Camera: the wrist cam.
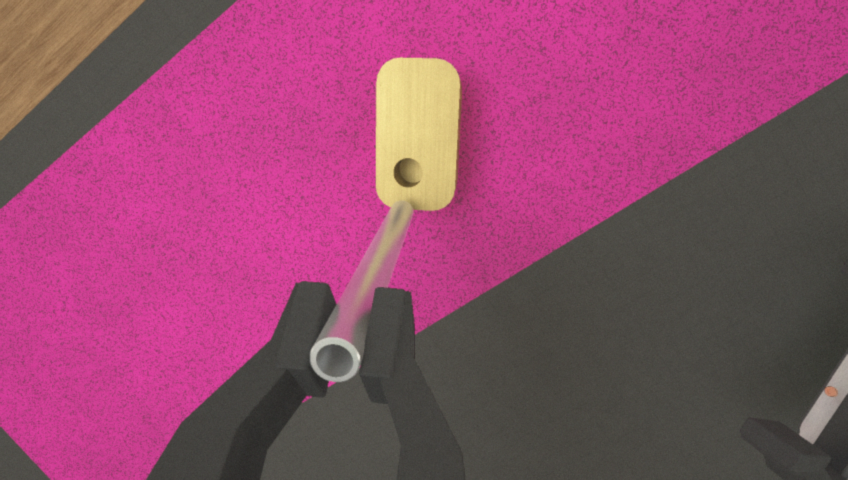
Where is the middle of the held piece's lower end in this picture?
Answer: (401,211)
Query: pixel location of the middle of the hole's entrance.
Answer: (407,172)
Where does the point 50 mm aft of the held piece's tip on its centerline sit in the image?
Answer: (388,241)
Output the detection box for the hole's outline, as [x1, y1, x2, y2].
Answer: [393, 158, 422, 187]
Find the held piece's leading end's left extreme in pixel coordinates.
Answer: (390,211)
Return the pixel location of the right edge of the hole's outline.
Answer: (422,173)
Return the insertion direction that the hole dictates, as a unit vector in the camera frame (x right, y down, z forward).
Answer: [0.10, -0.25, 0.96]
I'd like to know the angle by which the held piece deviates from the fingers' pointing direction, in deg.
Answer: 37°
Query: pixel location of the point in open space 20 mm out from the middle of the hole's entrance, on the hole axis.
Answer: (402,177)
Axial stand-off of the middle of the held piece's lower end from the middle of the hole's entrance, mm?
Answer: Hard to tell from nearly end-on: about 0 to 21 mm. A look from the side would help.
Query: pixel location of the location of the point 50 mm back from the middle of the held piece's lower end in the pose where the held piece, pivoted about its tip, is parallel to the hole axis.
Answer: (383,234)
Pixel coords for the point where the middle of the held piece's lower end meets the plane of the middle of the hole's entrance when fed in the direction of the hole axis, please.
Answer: (404,208)
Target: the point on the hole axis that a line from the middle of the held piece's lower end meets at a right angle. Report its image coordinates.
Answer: (405,174)
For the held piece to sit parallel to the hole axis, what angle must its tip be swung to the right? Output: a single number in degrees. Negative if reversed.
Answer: 2
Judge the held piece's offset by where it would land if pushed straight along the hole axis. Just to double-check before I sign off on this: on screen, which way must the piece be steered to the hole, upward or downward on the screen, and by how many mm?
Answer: Upward, 19 mm
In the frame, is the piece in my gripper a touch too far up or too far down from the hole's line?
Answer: down
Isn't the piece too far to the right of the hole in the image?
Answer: No
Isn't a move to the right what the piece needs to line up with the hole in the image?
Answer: Yes
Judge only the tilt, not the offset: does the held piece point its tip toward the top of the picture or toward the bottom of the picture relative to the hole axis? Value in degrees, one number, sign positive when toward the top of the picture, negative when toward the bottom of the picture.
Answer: 3
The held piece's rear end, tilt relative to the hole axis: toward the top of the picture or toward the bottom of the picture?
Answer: down
